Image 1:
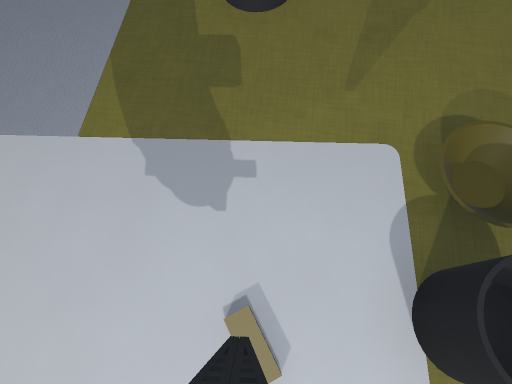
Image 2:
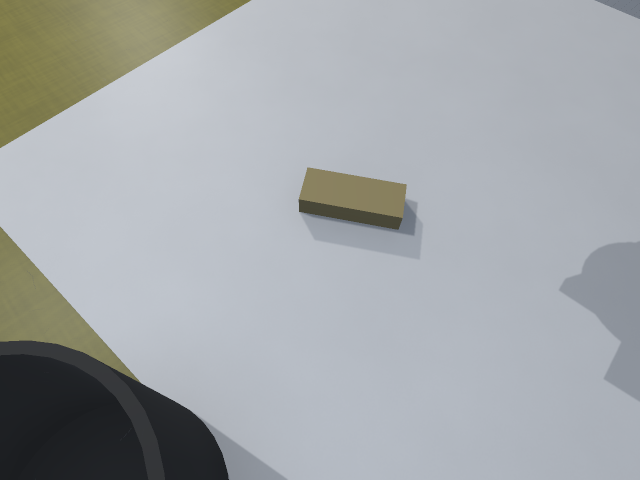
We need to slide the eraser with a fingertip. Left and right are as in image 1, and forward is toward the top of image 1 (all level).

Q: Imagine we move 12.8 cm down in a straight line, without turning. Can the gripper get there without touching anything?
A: No
